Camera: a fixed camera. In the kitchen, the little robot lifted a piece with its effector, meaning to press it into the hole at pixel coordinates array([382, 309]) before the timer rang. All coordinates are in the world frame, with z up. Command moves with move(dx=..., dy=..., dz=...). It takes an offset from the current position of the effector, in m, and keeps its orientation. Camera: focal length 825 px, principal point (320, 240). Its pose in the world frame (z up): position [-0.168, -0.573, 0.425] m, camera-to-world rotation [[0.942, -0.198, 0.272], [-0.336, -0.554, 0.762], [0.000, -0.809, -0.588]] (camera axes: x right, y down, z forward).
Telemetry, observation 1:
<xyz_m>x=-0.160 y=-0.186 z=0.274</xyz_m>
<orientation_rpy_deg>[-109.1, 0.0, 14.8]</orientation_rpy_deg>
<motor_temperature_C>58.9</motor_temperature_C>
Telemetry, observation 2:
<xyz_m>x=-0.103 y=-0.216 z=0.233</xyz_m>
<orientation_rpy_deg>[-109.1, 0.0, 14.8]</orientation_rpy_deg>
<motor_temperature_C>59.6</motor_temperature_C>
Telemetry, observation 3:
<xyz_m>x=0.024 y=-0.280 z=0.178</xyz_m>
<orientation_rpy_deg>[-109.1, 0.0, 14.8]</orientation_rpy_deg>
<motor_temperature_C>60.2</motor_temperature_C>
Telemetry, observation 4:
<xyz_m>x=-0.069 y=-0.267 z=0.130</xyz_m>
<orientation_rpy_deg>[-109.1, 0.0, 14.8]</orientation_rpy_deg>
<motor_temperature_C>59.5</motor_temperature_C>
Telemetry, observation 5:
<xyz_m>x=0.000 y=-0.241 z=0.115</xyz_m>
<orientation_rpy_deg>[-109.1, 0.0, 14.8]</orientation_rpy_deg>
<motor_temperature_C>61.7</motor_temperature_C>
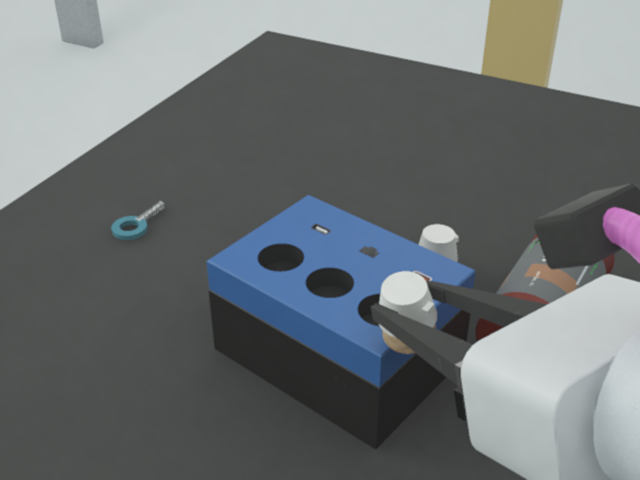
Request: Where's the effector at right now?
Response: x=0.000 y=-0.241 z=0.115
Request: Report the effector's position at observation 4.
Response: x=-0.069 y=-0.267 z=0.130
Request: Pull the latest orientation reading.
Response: [-109.1, 0.0, 14.8]
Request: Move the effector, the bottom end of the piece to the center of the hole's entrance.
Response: move(dx=-0.003, dy=0.032, dz=-0.006)
